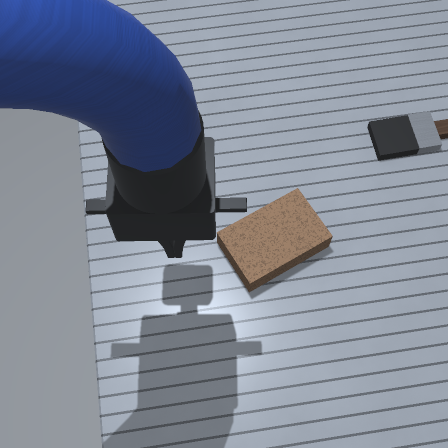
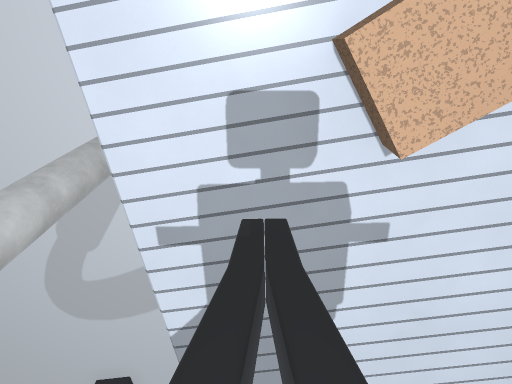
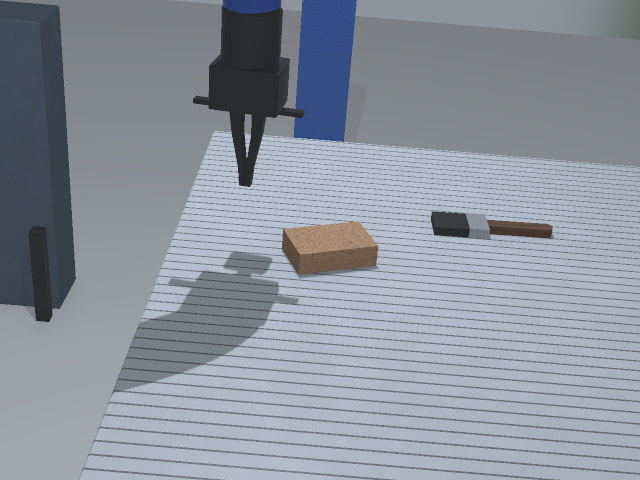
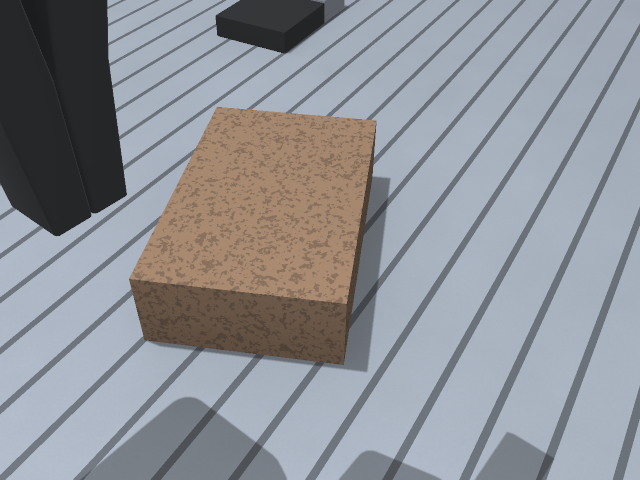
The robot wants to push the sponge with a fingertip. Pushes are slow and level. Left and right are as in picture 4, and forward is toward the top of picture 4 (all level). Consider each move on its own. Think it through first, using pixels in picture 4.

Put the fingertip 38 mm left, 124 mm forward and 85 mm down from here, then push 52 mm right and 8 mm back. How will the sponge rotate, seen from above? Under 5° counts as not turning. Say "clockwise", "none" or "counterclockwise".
Center of mass: (272, 219)
Path: (115, 171) to (253, 185)
Looking along the push, its line passes 10 mm left of the center of mass.
Pushing on the left turns it clockwise.
Answer: clockwise

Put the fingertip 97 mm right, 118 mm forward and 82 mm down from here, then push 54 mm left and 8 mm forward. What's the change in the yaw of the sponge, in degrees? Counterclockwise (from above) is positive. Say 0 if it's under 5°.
Center of mass: (272, 219)
Path: (481, 177) to (330, 163)
Looking along the push, its line passes 24 mm right of the center of mass.
Pushing on the right turns it counterclockwise.
Answer: 16
